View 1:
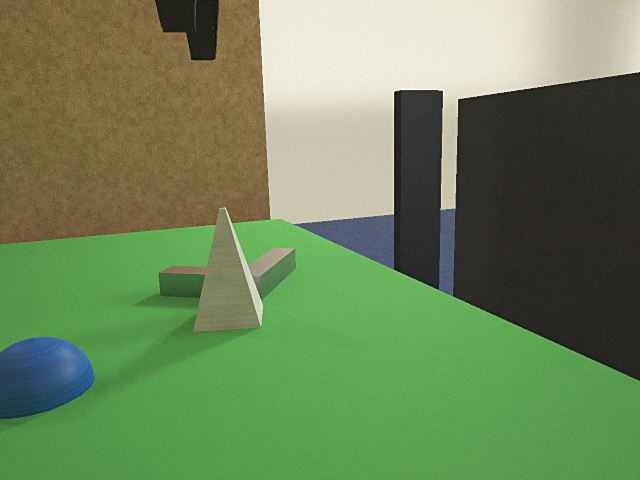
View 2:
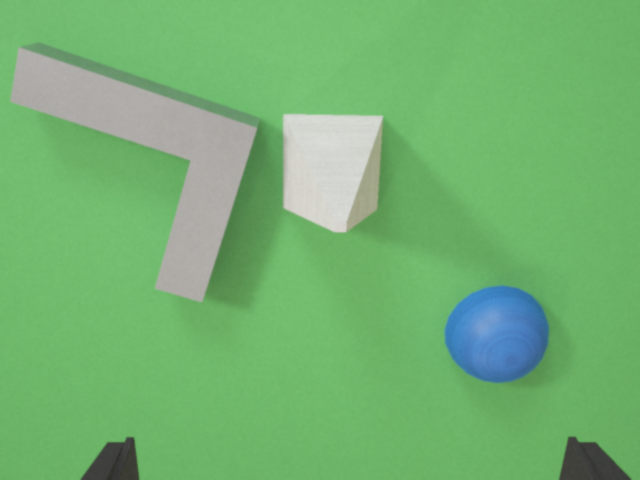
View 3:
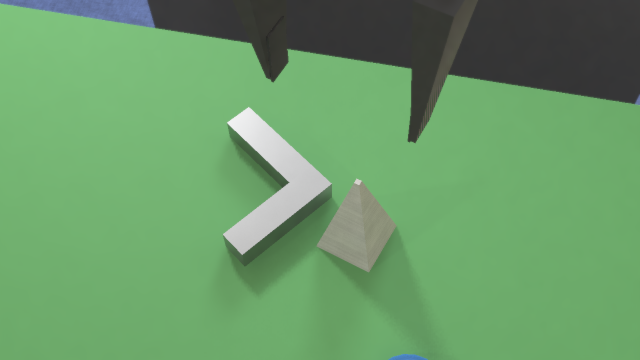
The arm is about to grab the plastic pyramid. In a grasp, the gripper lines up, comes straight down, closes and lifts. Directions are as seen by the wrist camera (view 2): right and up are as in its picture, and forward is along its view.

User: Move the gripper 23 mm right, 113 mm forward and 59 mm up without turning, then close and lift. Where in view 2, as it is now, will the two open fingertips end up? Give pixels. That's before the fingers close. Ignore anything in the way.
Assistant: [286, 203] and [507, 205]

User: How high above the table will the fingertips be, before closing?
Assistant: 52 mm

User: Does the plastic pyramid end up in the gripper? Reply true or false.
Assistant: true

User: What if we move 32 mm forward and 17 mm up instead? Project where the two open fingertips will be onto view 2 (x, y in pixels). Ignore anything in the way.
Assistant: [176, 352] and [510, 353]

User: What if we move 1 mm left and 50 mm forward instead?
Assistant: [185, 404] and [487, 404]

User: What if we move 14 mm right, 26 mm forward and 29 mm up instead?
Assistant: [227, 307] and [575, 309]

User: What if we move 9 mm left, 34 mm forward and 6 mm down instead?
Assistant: [142, 443] and [474, 442]

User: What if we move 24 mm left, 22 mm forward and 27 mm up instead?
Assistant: [63, 317] and [423, 319]
